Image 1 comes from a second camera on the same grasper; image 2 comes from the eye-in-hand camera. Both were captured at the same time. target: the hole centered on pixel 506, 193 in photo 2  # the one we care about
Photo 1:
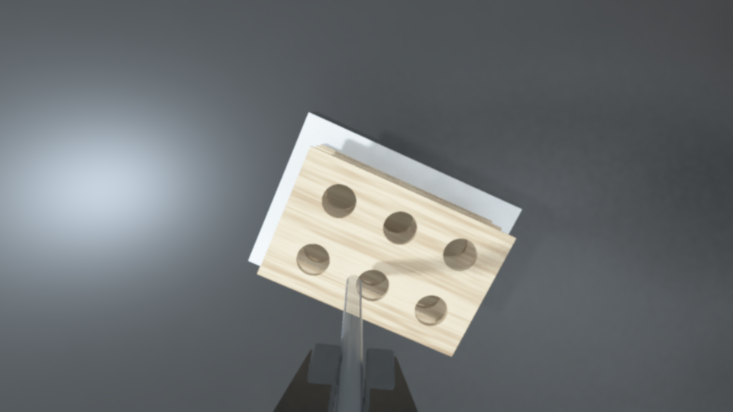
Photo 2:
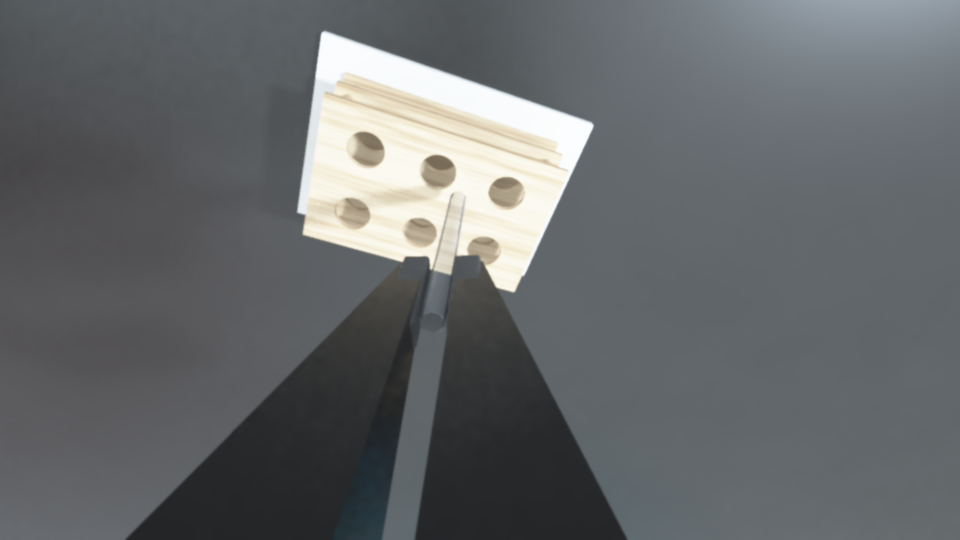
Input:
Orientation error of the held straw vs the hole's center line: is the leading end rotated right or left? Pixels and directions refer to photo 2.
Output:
right

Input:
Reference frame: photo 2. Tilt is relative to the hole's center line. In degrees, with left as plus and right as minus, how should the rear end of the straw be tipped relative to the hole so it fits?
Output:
-2°

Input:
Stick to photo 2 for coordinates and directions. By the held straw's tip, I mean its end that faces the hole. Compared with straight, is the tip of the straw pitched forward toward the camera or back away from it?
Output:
The tip is pitched back away from the camera.

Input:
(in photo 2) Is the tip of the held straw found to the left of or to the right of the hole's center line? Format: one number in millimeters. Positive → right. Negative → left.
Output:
-17.8

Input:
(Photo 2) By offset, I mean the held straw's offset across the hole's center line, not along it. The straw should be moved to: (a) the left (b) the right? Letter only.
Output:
b

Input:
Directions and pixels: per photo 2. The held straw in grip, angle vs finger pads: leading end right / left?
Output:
right

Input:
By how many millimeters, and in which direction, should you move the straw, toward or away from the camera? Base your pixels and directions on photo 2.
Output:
3.3 mm away from the camera
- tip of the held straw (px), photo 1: (353,282)
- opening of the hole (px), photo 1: (313,259)
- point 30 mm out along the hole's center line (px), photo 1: (299,289)
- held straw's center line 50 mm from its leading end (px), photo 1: (350,367)
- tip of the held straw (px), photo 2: (458,198)
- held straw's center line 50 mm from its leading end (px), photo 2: (442,271)
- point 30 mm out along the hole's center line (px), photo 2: (509,232)
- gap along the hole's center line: 11.3 mm
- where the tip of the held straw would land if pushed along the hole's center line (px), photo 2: (459,185)
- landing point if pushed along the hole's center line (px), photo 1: (355,271)
